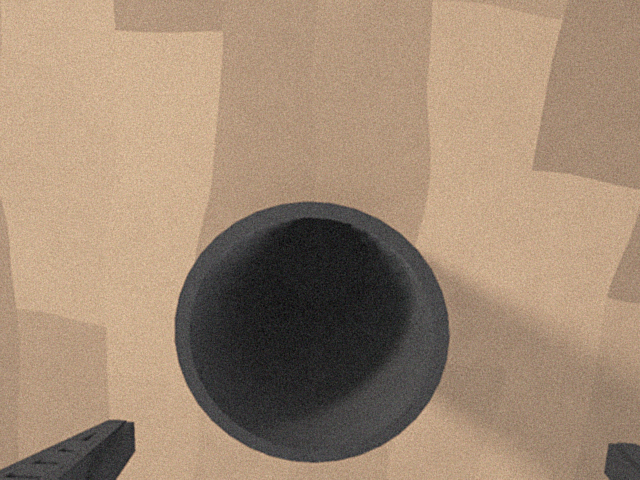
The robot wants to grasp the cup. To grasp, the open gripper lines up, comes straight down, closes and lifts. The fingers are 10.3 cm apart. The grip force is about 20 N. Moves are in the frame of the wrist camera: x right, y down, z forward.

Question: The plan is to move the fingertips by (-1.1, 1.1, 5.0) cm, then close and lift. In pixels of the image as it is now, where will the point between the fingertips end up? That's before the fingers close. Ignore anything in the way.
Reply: (317, 412)

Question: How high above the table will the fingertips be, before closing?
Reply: 4.9 cm

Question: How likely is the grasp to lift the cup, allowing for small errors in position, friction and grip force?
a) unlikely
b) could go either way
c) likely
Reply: a

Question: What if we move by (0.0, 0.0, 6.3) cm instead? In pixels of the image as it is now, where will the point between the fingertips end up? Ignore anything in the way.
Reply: (349, 366)

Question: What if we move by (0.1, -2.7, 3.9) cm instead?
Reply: (356, 301)
